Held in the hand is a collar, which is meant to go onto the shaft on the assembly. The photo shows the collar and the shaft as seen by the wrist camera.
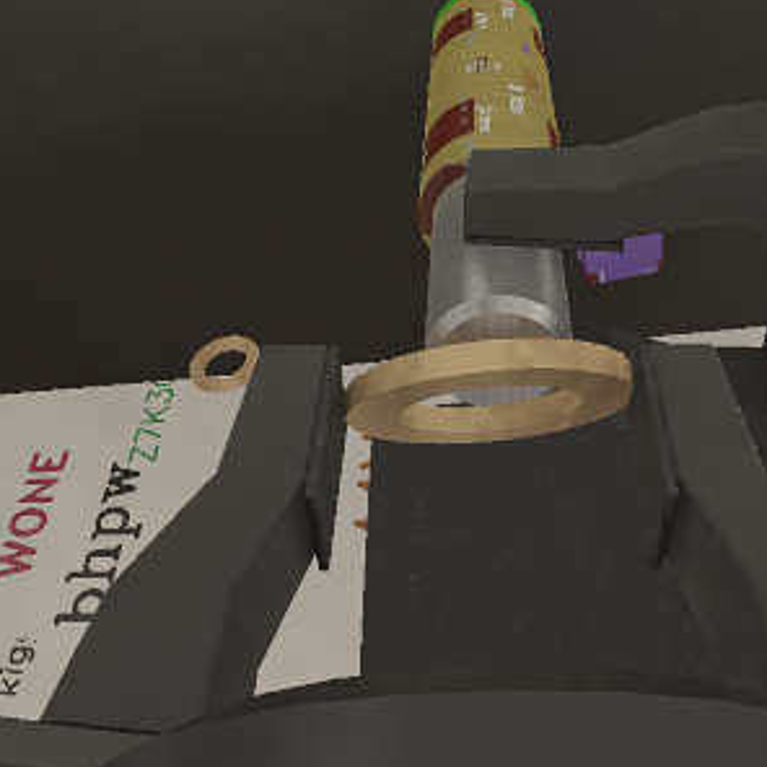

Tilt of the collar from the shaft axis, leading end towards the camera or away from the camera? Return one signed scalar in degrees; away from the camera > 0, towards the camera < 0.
-32
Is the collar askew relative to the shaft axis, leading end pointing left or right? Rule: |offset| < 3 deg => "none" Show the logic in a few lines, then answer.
Leading end at [488, 384]
10 mm back along its center line: [495, 450]
If it were straight, that would be at [489, 432]
The difference has a component of 4.8 px right
At about 7.05 px/mm, that's 4.8 / 7.05 = 0.7 mm
Its tail end leans asin(0.7 / 10) = 4° that way, so its leading end points left
Answer: left
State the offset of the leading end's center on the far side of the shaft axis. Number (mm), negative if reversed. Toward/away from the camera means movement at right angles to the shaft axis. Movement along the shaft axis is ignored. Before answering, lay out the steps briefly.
Leading end at [488, 384], shaft at [499, 362]
Gap along the axis ≈ 17.6 mm
Pushed straight on, it lands at [487, 310]
Its miss has a component of 52.6 px towards the camera
Scale that way ≈ 4.69 px/mm
Offset = 52.6 / 4.69 = 11.2 mm
Answer: -11.2
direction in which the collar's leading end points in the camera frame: [-0.09, -0.94, 0.32]
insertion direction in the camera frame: [0.00, -0.63, 0.78]
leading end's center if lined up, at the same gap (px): [502, 437]
